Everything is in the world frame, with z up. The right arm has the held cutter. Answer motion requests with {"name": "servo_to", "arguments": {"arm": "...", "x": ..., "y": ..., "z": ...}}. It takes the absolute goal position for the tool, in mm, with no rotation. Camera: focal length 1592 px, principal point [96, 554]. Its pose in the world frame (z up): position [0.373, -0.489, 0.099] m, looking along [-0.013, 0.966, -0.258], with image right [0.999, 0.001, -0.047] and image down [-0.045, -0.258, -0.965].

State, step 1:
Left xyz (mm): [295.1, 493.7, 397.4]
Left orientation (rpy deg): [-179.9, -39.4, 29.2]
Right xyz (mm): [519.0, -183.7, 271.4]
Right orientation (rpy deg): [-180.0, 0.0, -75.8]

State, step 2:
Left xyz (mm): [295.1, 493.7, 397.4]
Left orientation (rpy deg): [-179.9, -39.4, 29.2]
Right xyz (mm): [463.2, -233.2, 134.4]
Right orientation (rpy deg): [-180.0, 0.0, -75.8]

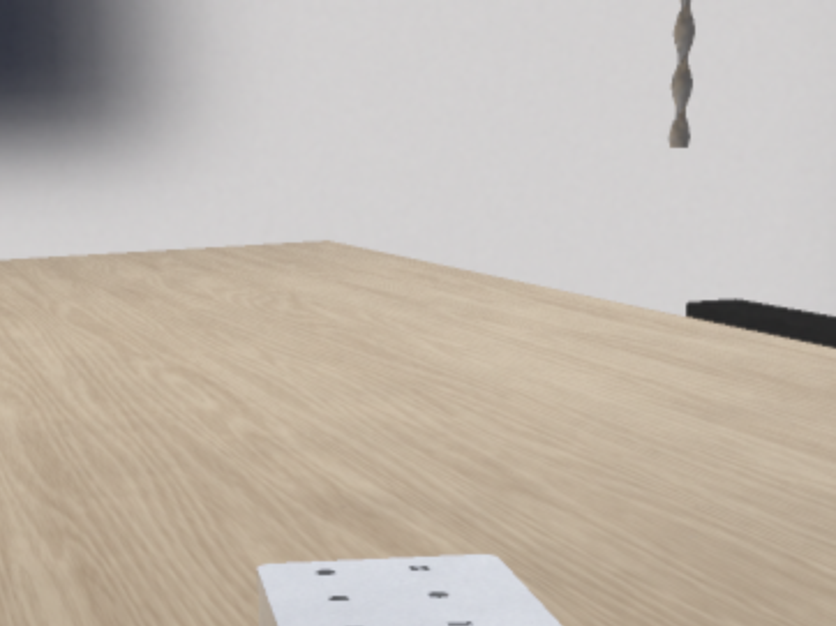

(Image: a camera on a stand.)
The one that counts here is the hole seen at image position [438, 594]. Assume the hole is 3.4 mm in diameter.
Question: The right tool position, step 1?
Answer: [519.0, -183.7, 271.4]
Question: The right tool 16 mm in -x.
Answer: {"name": "servo_to", "arguments": {"arm": "right", "x": 447.2, "y": -233.2, "z": 134.4}}
